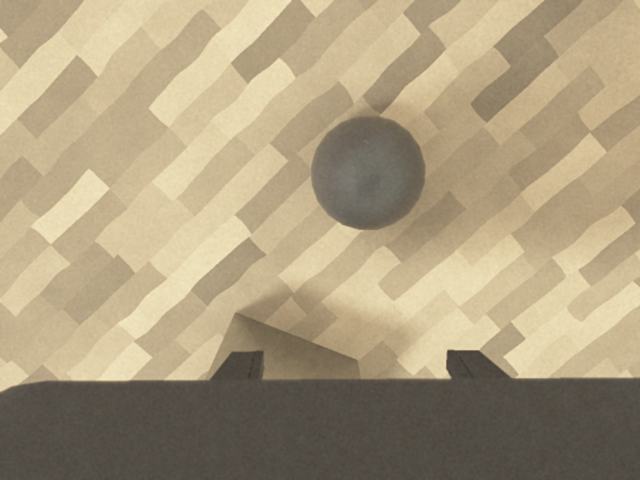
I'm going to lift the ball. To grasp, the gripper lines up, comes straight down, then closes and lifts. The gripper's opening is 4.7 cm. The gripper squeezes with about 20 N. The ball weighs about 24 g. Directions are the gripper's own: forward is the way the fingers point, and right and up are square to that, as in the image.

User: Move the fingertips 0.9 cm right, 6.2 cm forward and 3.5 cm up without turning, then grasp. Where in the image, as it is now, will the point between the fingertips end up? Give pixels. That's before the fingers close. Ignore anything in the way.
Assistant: (367, 192)

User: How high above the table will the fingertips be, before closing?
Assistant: 2.3 cm

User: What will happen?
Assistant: It's held firmly, and lifts cleanly.
